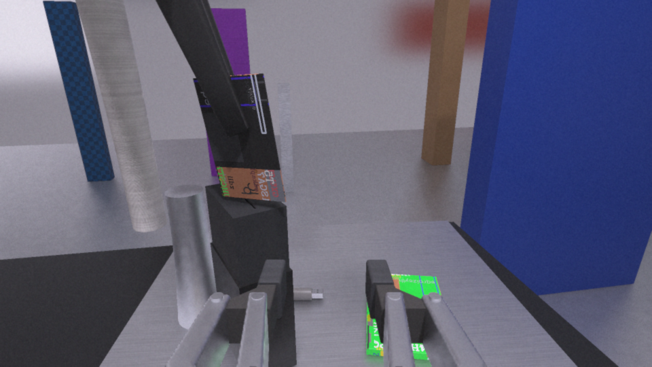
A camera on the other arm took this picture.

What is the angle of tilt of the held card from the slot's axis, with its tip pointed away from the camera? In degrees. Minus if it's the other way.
3
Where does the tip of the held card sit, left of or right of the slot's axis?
right
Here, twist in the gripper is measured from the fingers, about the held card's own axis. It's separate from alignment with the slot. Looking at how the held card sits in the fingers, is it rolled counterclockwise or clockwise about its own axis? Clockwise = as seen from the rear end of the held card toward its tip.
clockwise
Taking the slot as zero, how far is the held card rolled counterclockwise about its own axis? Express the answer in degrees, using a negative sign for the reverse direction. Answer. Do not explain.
35
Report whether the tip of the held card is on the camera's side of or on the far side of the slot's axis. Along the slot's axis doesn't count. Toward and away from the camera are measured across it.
camera's side
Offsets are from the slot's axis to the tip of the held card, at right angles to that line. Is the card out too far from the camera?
No
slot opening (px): (242, 196)
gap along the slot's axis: 6 mm
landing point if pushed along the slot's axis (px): (254, 206)
